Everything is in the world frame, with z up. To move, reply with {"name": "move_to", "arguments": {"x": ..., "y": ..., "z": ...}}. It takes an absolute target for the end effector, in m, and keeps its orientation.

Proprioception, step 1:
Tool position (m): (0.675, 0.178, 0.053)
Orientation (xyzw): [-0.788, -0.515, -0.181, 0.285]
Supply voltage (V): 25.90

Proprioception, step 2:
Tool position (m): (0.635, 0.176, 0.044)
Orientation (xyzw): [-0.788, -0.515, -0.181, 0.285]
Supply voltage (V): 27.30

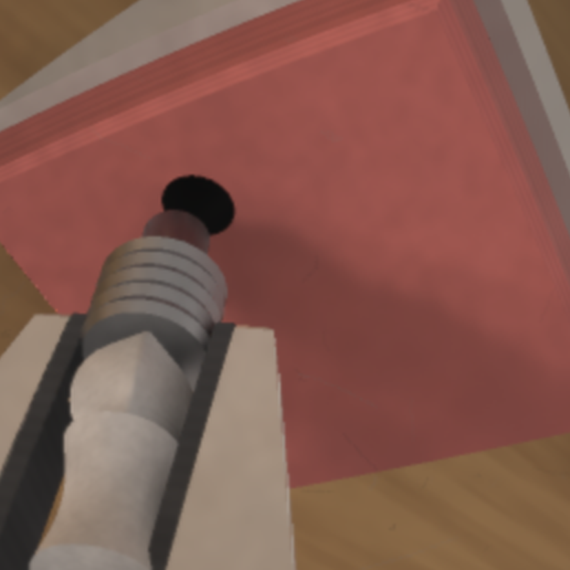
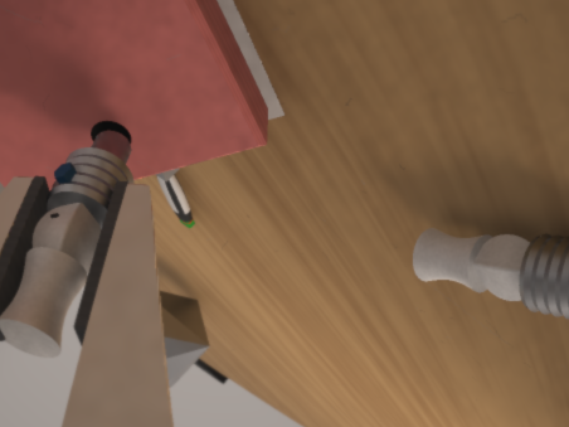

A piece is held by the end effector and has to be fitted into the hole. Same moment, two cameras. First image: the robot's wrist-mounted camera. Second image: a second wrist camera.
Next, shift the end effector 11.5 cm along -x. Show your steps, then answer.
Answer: Now at (0.635, 0.176, 0.044)
Move by (-0.115, 0.000, 0.000)
x: 0.635 - 0.115 = 0.520
y: 0.176 + 0.000 = 0.176
z: 0.044 + 0.000 = 0.044
Answer: {"name": "move_to", "arguments": {"x": 0.520, "y": 0.176, "z": 0.044}}
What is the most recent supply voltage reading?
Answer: 27.30 V
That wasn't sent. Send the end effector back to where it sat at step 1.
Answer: {"name": "move_to", "arguments": {"x": 0.675, "y": 0.178, "z": 0.053}}
